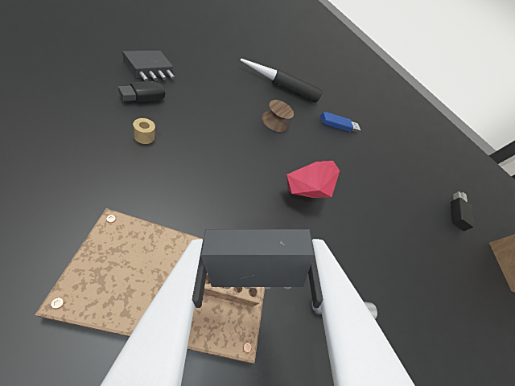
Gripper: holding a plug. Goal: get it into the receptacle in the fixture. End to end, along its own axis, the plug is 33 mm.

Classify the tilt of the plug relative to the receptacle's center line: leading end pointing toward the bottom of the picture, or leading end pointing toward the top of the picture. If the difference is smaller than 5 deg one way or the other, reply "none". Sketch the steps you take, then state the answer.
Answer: Leading end at (257, 285)
30 mm back along its center line: (257, 245)
If it were straight, that would be at (293, 262)
The difference has a component of 15.2 px toward the top of the picture
At about 3.15 px/mm, that's 15.2 / 3.15 = 4.8 mm
Its tail end leans asin(4.8 / 30) = 9° that way, so its leading end points toward the bottom of the picture
=> Down

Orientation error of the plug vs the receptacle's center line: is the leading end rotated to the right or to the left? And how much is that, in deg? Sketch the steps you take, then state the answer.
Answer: Leading end at (257, 285)
30 mm back along its center line: (257, 245)
If it were straight, that would be at (293, 262)
The difference has a component of 32.0 px to the left
At about 2.99 px/mm, that's 32.0 / 2.99 = 10.7 mm
Its tail end leans asin(10.7 / 30) = 21° that way, so its leading end points to the right
=> 21 deg right

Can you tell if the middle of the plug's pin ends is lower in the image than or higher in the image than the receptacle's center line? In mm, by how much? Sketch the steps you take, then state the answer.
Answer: Leading end at (257, 285), receptacle at (230, 285)
Gap along the axis ≈ 26.2 mm
Pushed straight in, it lands at (237, 297)
Its miss has a component of 11.7 px toward the bottom of the picture
Scale that way ≈ 2.16 px/mm
Offset = 11.7 / 2.16 = 5.4 mm
=> 5.4 mm lower

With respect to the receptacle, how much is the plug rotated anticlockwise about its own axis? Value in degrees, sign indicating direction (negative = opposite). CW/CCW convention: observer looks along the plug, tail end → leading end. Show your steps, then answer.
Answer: Across its leading end, its midline runs from (224, 285) to (290, 285)
Matched to the receptacle, that would run from (224, 280) to (290, 290)
So it's rolled about 8° anticlockwise
=> 8

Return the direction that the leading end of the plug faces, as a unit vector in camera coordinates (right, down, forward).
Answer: [0.00, 0.69, 0.72]
